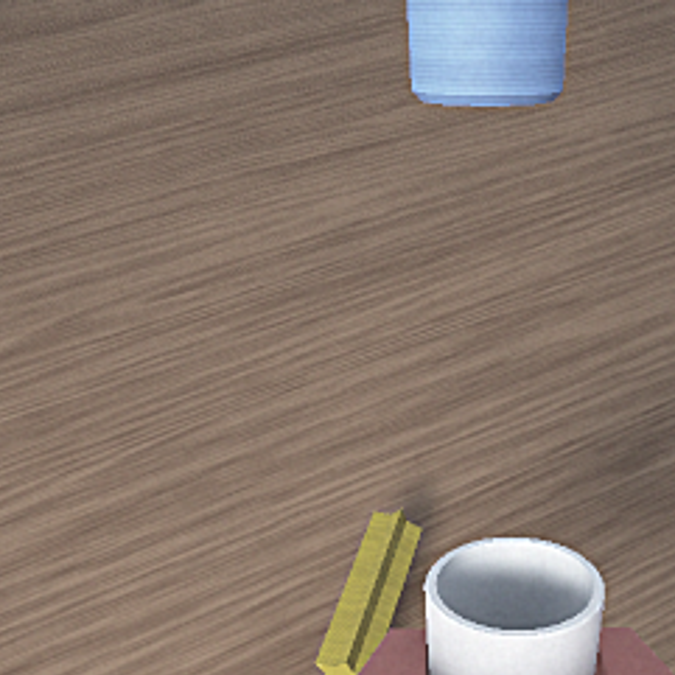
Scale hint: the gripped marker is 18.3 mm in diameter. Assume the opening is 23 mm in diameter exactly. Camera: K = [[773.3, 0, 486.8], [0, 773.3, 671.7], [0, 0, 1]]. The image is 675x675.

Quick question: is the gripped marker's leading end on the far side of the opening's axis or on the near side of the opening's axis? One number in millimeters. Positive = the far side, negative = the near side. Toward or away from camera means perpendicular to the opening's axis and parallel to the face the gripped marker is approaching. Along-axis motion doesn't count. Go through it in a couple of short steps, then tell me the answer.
Leading end at x=487, y=99, opening at x=514, y=582
Gap along the axis ≈ 54.9 mm
Pushed straight in, it lands at x=484, y=505
Its miss has a component of 76.4 px to the far side
Scale that way ≈ 3.34 px/mm
Offset = 76.4 / 3.34 = 22.9 mm
Final answer: 22.9

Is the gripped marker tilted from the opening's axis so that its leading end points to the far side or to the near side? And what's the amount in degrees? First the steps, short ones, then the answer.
If it were straight, the gripped marker would be seen about 86° from end-on
It's seen about 86° from end-on
Its rear end leans 86 - 86 = 0°
Final answer: 0°
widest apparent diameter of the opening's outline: 158 px
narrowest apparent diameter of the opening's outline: 89 px
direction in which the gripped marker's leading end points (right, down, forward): [0.00, 0.76, 0.65]
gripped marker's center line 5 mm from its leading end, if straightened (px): x=487, y=46
